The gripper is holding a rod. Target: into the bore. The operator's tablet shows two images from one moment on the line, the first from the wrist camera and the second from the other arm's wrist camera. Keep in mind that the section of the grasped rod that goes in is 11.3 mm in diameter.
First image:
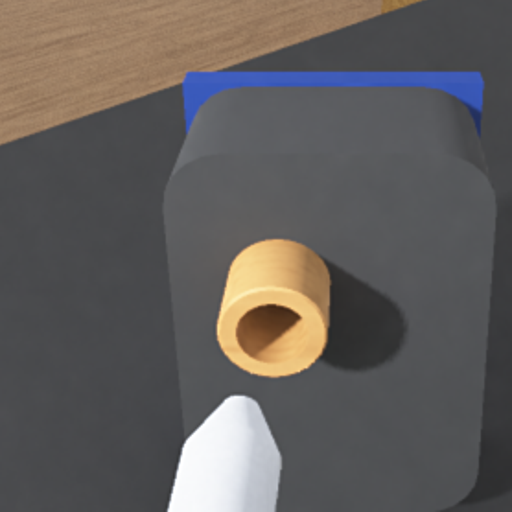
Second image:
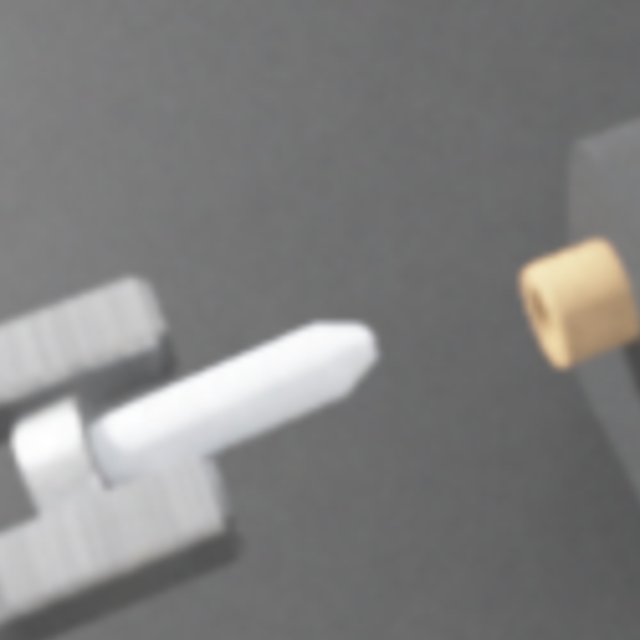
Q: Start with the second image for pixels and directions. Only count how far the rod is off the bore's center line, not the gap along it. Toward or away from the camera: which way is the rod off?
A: Toward the camera
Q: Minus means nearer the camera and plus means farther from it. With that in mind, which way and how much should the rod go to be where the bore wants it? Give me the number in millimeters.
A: +10.7 mm
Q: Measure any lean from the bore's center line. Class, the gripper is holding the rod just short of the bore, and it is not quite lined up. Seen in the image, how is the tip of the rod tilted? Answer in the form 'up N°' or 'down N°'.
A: up 2°
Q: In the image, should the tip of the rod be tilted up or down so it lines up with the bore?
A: down
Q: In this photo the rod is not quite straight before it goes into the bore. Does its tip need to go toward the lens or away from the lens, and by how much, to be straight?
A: Away from the lens, 9°
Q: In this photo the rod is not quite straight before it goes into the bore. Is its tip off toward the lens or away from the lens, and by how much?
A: Toward the lens, 9°
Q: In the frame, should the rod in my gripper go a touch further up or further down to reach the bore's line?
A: down
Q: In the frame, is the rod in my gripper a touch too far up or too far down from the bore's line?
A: up
